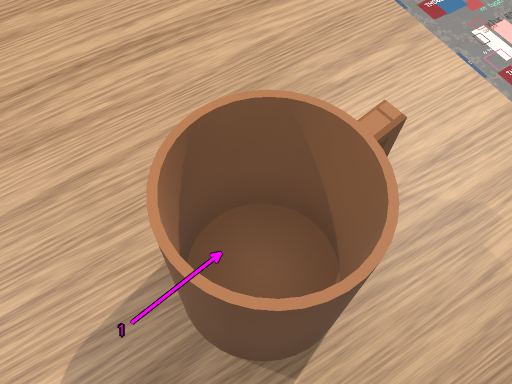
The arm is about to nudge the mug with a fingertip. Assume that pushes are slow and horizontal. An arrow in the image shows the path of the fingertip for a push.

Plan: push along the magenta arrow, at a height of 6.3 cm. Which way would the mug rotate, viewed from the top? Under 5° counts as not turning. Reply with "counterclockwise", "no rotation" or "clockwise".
no rotation

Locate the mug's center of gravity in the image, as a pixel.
(276, 236)
